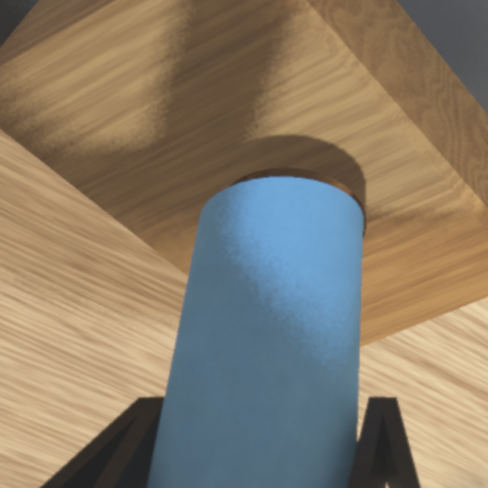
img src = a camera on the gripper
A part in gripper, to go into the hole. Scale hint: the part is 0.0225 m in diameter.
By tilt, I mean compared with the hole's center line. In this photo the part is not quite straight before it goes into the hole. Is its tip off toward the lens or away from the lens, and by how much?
Toward the lens, 8°

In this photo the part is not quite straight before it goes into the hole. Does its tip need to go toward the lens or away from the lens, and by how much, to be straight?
Away from the lens, 8°

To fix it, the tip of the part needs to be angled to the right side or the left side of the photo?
It needs to be angled to the right side.

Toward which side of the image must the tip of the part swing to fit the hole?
Right

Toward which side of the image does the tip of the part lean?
Left

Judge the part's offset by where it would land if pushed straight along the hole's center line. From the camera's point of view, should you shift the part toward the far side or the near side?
The far side

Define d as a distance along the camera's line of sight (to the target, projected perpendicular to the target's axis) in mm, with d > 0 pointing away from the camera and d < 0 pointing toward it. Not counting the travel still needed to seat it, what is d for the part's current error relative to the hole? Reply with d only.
-13.4
